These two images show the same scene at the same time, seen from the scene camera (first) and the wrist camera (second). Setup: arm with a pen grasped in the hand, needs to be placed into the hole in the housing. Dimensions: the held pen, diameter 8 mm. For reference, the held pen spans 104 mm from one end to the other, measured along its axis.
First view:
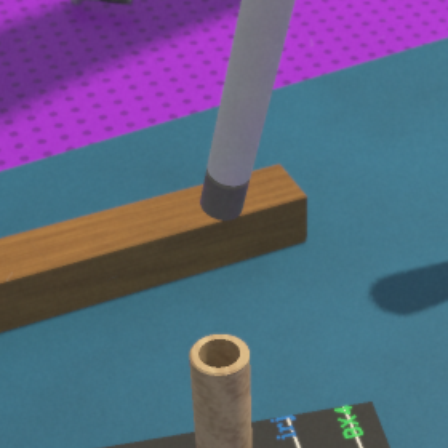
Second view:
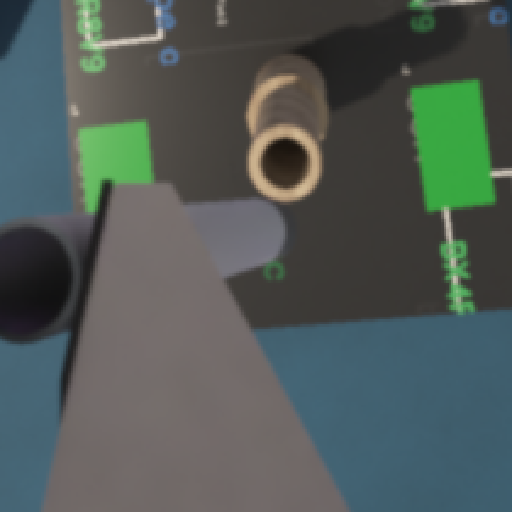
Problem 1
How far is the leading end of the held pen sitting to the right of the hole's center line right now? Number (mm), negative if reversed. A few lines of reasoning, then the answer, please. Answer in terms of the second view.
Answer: Leading end at (269,228), hole at (285,163)
Gap along the axis ≈ 36.2 mm
Pushed straight in, it lands at (275,170)
Its miss has a component of 9.9 px to the left
Scale that way ≈ 5.99 px/mm
Offset = 9.9 / 5.99 = 1.7 mm
=> -1.7
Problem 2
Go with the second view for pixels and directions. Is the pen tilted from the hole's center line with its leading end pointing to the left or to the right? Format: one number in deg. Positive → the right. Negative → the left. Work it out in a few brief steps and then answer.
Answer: Leading end at (269,228)
50 mm back along its center line: (175,248)
If it were straight, that would be at (256,368)
The difference has a component of 83.1 px to the left
At about 10.26 px/mm, that's 83.1 / 10.26 = 8.1 mm
Its back end leans asin(8.1 / 50) = 9° that way, so its leading end points to the right
=> +9
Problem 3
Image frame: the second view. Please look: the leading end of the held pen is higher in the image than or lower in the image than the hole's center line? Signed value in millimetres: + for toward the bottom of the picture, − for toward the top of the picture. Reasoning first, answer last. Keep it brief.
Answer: Leading end at (269,228), hole at (285,163)
Gap along the axis ≈ 36.2 mm
Pushed straight in, it lands at (275,170)
Its miss has a component of 7.4 px toward the bottom of the picture
Scale that way ≈ 6.22 px/mm
Offset = 7.4 / 6.22 = 1.2 mm
=> +1.2
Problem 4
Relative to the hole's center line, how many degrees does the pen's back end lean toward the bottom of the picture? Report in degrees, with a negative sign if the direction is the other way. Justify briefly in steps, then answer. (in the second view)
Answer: Leading end at (269,228)
50 mm back along its center line: (175,248)
If it were straight, that would be at (256,368)
The difference has a component of 113.4 px toward the top of the picture
At about 10.81 px/mm, that's 113.4 / 10.81 = 10.5 mm
Its back end leans asin(10.5 / 50) = 12° that way, so its leading end points toward the bottom of the picture
=> -12
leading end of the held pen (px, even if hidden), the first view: (220,207)
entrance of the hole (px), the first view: (219,353)
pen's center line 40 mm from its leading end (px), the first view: (258,42)
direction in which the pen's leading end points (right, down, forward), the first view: [-0.26, 0.57, 0.78]
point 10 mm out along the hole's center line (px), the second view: (284,176)
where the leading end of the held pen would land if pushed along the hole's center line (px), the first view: (226,348)
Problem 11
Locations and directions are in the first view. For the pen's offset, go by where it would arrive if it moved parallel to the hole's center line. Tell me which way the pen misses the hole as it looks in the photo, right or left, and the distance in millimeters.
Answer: Right, 1.6 millimeters
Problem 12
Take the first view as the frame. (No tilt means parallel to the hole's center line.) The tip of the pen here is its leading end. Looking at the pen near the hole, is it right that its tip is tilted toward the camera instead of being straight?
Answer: No
